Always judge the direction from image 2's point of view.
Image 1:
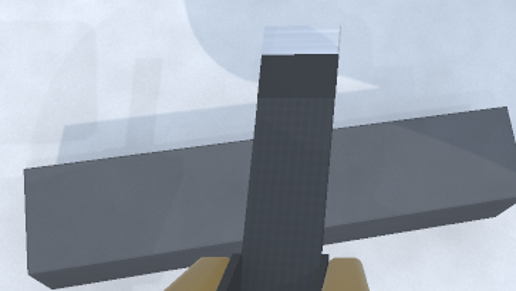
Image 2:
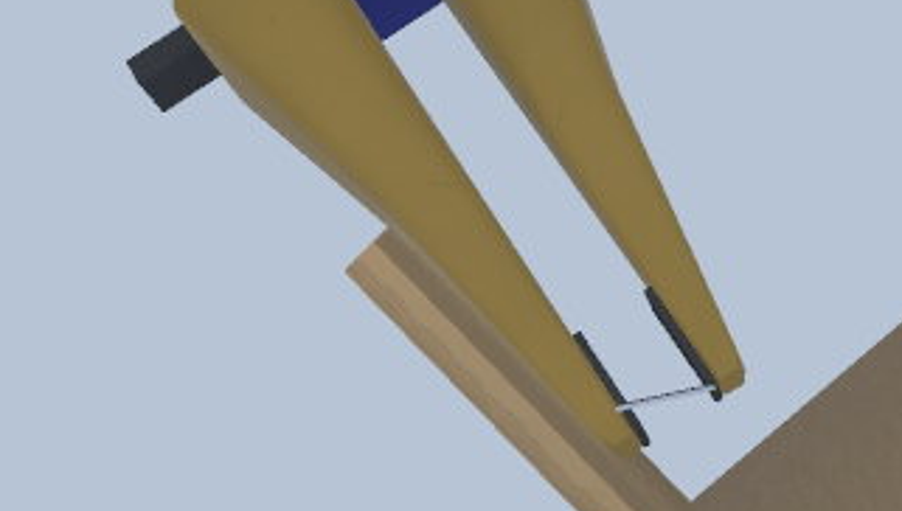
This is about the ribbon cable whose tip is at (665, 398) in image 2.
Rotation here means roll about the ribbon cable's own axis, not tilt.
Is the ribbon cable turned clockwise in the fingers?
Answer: Yes

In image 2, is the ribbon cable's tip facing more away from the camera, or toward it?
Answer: Toward
